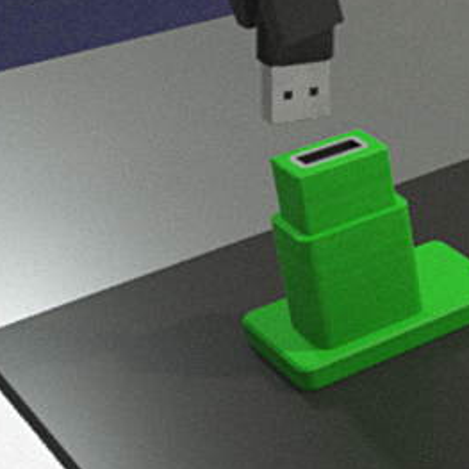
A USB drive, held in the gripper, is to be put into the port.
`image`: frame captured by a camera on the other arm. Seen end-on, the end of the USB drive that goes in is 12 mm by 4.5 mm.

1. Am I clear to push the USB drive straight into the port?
No. Tilt the USB drive's tail end 10° left, pivoting on its lower end. Move the USB drive 5 mm right. Then slide it straight in.
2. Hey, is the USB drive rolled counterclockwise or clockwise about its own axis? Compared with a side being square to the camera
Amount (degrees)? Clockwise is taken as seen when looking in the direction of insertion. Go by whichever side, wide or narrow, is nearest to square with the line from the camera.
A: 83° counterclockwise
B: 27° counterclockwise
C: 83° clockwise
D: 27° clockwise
B
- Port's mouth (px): [329, 151]
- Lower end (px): [295, 117]
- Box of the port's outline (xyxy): [294, 138, 363, 165]
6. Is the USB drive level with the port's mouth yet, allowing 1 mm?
No
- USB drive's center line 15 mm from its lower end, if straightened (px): [282, 45]
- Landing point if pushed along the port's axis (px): [302, 156]
